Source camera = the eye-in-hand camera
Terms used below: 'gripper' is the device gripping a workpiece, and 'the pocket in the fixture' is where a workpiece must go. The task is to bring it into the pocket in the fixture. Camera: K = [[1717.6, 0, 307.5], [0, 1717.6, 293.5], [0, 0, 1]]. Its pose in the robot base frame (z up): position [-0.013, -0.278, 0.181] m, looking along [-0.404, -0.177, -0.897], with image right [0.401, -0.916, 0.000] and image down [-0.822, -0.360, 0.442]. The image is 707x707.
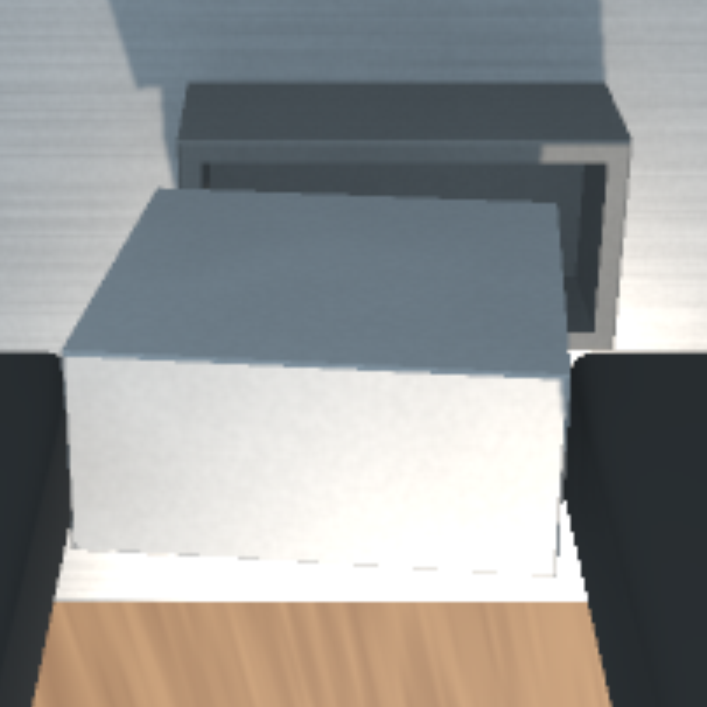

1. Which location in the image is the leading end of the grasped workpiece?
(353, 278)

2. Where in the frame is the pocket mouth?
(402, 250)

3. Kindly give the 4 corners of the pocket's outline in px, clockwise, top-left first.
(200, 163), (608, 163), (594, 333), (205, 333)

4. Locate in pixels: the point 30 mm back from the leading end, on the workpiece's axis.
(321, 423)

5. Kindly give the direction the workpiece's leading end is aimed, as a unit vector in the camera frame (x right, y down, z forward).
[0.11, -0.37, 0.92]

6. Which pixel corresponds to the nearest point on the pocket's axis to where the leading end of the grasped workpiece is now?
(404, 268)

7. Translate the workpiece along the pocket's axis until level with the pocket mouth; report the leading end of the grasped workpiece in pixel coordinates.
(352, 260)

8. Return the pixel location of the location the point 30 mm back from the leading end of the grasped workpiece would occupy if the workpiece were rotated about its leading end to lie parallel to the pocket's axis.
(363, 449)

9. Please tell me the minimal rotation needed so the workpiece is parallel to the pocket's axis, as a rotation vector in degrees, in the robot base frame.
[7, -1, 0]

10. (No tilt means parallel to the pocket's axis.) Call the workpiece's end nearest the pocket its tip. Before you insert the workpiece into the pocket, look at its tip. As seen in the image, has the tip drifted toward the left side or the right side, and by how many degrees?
The right side, 6 degrees

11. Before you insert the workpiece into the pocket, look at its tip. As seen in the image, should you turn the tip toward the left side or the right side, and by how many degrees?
The left side, 6 degrees

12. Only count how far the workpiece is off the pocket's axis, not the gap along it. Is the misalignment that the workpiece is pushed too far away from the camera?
Yes

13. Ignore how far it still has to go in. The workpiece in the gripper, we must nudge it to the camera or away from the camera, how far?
To the camera, 0.6 mm.

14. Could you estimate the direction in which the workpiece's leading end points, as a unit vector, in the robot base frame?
[-0.02, -0.13, -0.99]

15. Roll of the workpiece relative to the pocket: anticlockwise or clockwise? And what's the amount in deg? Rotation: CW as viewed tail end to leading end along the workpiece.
0°

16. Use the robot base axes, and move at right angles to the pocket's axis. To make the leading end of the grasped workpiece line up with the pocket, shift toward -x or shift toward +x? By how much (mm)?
+x, 2.8 mm

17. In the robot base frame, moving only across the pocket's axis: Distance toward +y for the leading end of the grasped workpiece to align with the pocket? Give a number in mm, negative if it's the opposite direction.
-3.8

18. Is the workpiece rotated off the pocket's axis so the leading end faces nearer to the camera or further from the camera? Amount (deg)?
Further, 5°
